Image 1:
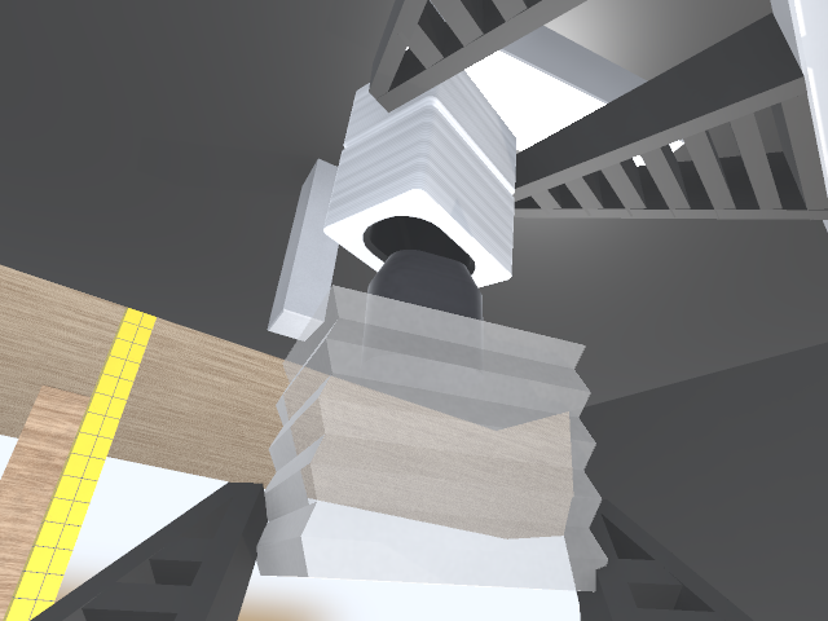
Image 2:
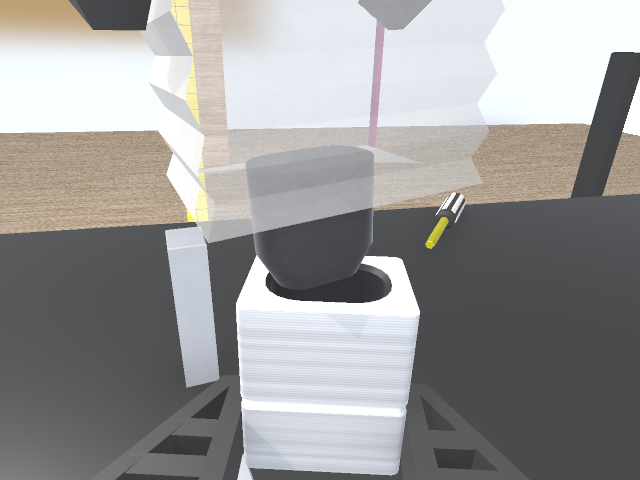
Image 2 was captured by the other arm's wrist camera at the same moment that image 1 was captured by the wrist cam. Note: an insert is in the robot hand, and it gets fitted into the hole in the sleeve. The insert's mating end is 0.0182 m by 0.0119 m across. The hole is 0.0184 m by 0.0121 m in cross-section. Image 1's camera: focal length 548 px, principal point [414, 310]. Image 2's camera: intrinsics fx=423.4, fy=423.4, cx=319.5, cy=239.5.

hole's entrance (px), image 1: [420, 254]
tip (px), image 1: [426, 268]
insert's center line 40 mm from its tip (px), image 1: [416, 533]
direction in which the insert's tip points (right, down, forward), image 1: [0.04, -0.89, 0.45]
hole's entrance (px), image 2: [328, 279]
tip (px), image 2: [316, 270]
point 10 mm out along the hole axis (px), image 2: [330, 221]
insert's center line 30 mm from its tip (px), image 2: [306, 67]
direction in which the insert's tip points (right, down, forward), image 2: [0.04, 0.91, 0.42]
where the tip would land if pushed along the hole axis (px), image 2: [315, 279]
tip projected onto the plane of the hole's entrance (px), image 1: [427, 260]

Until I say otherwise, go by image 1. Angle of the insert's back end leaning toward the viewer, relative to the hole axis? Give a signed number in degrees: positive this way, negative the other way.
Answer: -1

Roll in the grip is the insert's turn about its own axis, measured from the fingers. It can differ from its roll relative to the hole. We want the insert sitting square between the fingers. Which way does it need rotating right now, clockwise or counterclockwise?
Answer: It needs rotating counterclockwise, by 23°.

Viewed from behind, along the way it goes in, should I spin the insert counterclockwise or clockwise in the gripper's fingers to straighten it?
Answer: counterclockwise

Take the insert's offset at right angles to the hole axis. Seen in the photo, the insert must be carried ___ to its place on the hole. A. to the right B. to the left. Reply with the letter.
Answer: B

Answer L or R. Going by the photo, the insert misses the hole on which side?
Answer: R

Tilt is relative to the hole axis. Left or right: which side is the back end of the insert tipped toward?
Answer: Right

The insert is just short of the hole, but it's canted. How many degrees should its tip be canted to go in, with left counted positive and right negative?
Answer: -4°

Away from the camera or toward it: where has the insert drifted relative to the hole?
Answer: Away from it

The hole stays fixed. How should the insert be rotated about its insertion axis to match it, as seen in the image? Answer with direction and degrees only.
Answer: clockwise 28 degrees

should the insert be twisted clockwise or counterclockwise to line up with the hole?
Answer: clockwise
